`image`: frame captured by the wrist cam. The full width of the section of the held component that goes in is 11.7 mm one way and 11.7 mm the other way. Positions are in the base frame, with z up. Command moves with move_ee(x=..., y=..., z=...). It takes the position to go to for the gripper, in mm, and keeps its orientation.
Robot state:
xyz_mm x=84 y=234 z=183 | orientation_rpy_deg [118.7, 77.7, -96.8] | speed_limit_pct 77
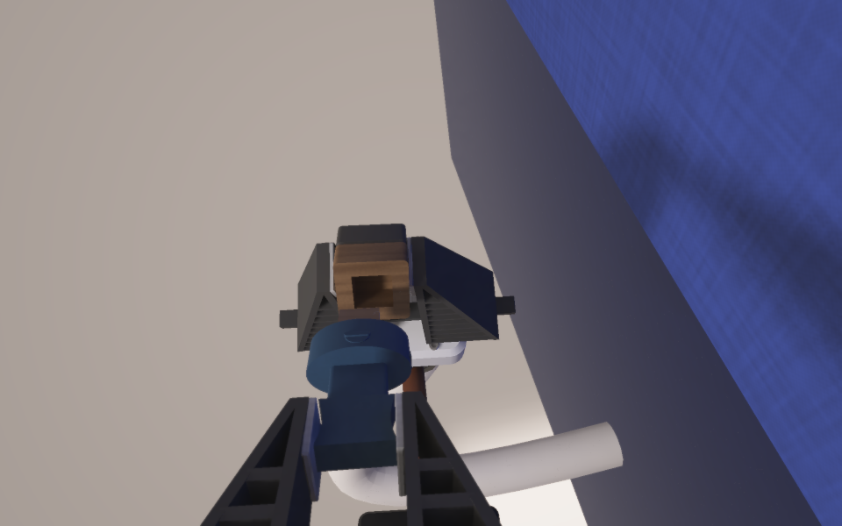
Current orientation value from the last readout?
[118.7, 77.7, -96.8]
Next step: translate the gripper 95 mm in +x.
move_ee(x=179, y=234, z=183)
